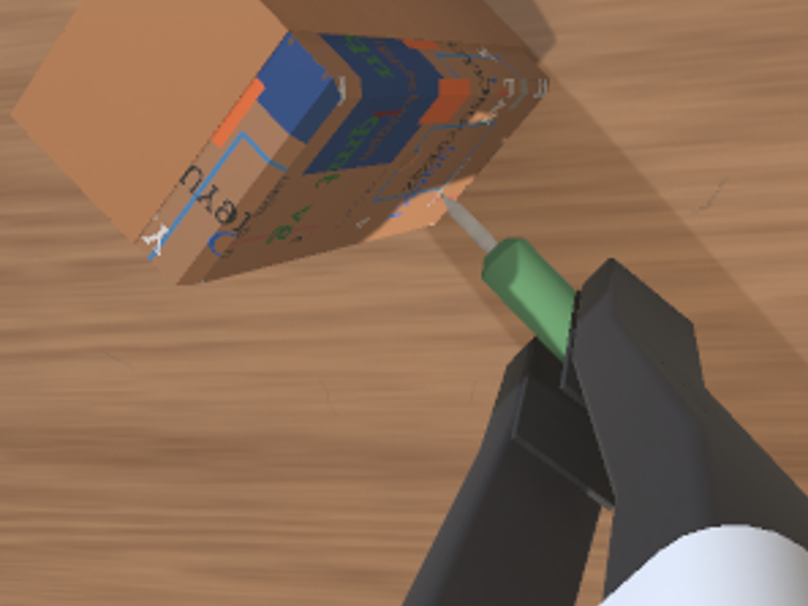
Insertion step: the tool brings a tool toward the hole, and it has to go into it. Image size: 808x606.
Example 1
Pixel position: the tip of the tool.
(440, 194)

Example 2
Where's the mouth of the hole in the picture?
(409, 159)

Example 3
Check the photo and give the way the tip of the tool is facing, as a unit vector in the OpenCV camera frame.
[-0.69, -0.72, 0.02]

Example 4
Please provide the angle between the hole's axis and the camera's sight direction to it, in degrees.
73°

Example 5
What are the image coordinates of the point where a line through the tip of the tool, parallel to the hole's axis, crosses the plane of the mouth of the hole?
(407, 160)
